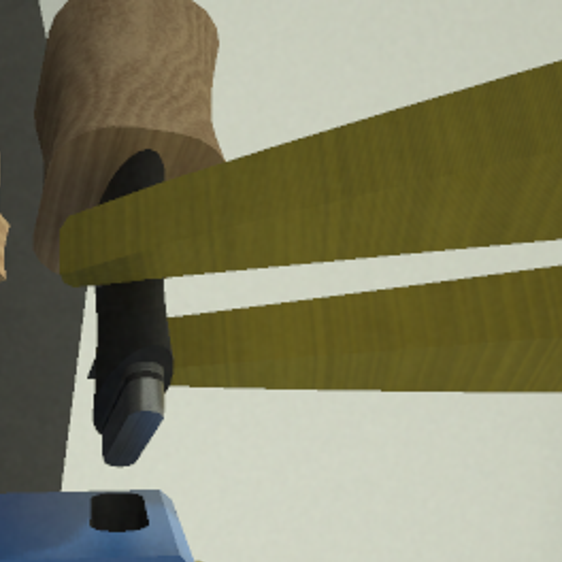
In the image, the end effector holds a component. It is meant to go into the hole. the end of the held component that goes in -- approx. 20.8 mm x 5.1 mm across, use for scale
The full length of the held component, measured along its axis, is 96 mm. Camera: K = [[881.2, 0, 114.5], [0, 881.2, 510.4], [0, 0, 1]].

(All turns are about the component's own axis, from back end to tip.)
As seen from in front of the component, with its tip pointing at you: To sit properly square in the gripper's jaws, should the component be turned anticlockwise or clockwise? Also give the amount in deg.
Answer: Anticlockwise, 23°
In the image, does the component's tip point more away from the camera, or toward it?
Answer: Toward
